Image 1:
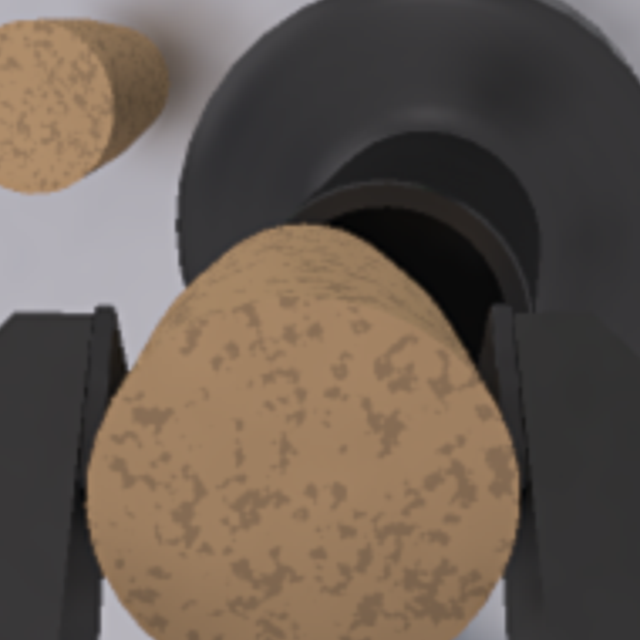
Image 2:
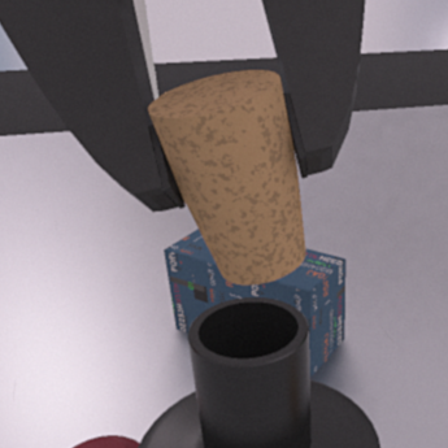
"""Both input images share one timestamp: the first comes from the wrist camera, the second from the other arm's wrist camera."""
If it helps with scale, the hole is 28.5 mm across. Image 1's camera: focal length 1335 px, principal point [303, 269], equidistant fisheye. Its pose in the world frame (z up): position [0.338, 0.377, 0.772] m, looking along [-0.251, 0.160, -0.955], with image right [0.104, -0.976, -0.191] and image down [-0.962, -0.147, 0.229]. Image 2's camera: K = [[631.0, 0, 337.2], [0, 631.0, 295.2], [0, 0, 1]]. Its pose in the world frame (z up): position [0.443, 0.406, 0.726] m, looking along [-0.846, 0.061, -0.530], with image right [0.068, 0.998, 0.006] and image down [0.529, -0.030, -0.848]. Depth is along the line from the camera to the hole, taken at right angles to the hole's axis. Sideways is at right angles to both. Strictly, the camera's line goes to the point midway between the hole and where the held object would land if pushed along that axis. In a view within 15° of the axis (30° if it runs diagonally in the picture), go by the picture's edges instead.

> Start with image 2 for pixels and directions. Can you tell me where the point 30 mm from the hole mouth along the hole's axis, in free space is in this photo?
[240, 234]

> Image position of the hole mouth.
[248, 328]

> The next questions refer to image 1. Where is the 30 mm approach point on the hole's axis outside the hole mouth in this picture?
[345, 408]

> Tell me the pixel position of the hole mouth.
[386, 325]

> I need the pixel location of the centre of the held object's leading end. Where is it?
[303, 336]

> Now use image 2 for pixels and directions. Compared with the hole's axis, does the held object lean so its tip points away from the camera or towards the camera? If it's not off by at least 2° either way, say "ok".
ok

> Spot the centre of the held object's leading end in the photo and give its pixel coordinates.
[263, 260]

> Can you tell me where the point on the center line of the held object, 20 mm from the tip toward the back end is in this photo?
[243, 190]

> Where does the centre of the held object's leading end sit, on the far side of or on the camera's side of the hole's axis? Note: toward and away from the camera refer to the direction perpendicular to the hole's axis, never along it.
Camera's side

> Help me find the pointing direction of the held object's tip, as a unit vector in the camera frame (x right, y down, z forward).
[0.18, 0.81, 0.56]

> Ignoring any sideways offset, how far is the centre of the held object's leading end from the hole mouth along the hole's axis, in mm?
24.8 mm

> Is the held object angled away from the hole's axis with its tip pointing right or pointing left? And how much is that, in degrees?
11° right

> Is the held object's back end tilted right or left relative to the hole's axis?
Left

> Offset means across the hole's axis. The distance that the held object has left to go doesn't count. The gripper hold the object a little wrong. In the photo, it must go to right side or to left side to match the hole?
Left side

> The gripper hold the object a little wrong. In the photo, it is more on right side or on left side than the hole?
Right side

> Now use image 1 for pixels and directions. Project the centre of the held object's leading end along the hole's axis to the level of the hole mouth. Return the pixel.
[343, 277]

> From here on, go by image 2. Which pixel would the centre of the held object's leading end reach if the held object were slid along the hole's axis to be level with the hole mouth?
[268, 337]

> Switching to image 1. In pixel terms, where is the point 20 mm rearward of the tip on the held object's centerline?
[303, 399]

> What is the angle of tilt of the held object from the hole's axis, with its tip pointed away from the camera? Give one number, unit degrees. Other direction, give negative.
6
